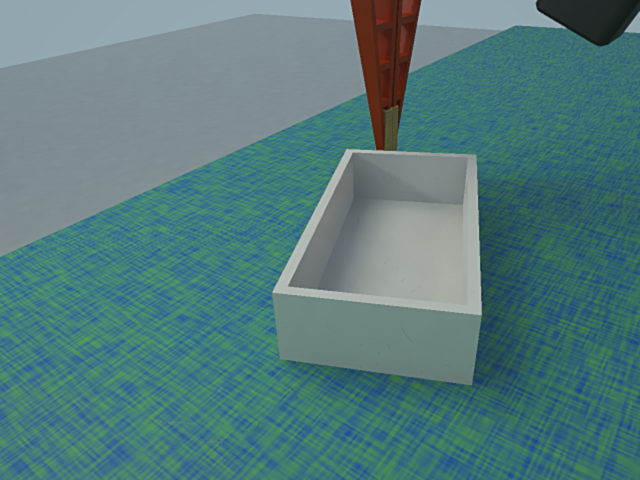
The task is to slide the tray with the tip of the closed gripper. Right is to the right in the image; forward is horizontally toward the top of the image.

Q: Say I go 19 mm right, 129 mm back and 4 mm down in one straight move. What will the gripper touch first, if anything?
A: The tray
